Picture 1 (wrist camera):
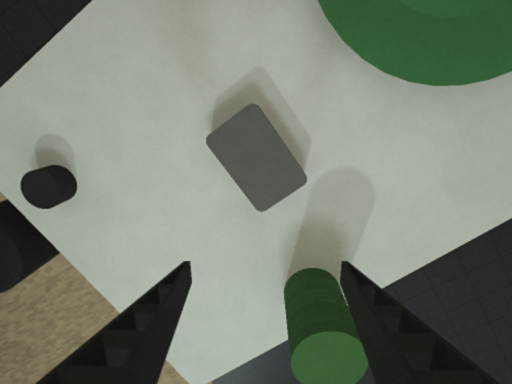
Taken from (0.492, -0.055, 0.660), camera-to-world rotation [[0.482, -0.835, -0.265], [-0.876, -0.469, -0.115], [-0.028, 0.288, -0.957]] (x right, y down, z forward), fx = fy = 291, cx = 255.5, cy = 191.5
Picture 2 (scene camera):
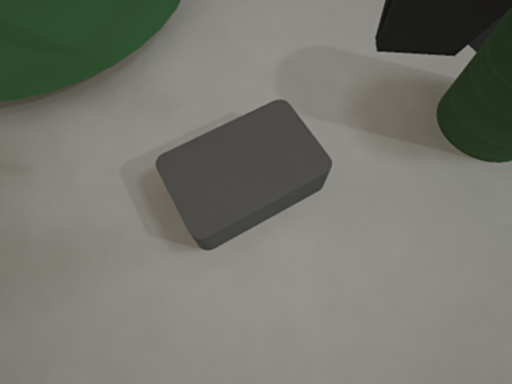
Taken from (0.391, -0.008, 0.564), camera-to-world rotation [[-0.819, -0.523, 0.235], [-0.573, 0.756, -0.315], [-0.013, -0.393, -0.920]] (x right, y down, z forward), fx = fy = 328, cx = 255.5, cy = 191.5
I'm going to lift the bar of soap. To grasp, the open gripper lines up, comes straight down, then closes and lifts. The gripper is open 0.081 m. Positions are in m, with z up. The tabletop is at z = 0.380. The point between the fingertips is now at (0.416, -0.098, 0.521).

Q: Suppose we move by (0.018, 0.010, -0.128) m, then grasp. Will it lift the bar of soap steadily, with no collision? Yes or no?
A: Yes

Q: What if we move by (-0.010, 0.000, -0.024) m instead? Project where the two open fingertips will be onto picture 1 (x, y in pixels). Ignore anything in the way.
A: (194, 263) and (322, 263)

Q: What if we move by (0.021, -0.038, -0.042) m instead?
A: (269, 239) and (390, 239)

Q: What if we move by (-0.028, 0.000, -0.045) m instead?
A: (189, 267) and (302, 267)

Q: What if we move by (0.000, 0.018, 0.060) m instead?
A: (101, 346) and (340, 348)
